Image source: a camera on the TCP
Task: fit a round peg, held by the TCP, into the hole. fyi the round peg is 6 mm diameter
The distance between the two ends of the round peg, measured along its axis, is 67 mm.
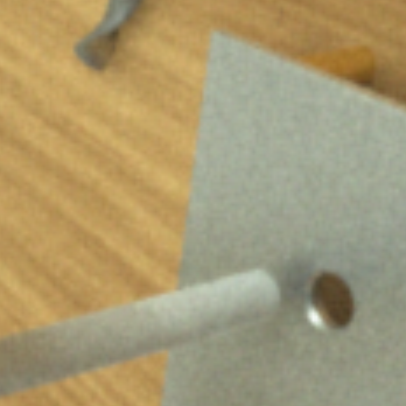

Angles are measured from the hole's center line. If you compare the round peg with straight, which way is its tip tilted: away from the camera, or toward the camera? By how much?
Away from the camera, 2.7 degrees
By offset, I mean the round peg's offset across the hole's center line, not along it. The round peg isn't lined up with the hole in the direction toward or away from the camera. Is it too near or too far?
Too far
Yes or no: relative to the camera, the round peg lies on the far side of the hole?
Yes
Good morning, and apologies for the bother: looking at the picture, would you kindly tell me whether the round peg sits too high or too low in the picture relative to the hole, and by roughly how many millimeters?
Too high, by 2.8 mm
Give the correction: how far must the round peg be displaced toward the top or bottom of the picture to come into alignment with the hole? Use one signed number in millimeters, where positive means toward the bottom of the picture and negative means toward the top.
+2.8 mm
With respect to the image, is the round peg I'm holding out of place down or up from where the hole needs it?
up
